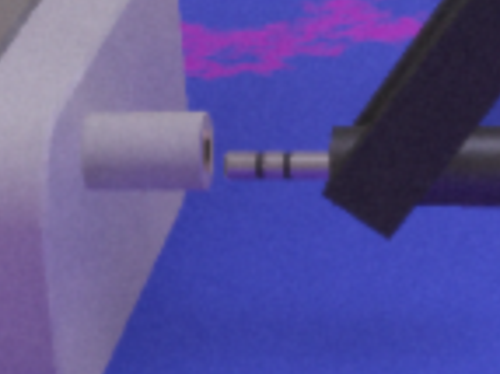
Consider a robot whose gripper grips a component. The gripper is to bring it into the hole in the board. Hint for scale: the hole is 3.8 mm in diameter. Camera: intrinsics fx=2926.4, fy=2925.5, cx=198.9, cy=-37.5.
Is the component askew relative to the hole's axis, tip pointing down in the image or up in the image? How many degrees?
0.2° up

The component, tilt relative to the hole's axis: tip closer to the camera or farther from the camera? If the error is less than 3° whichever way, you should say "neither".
neither

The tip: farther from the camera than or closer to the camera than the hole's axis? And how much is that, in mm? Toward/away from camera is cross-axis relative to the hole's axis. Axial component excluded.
Unclear from this view: somewhere between 1 mm farther and 11 mm farther. A closer look or another angle would help.
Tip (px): [224, 165]
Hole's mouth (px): [206, 151]
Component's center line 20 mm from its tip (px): [382, 166]
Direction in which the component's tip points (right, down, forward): [-0.98, 0.01, 0.19]
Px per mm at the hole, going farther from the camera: 1.5
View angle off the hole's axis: 78.9°
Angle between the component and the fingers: 53.3°
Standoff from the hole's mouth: 2 mm
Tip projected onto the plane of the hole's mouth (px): [212, 165]
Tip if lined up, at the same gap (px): [219, 150]
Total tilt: 0.2°
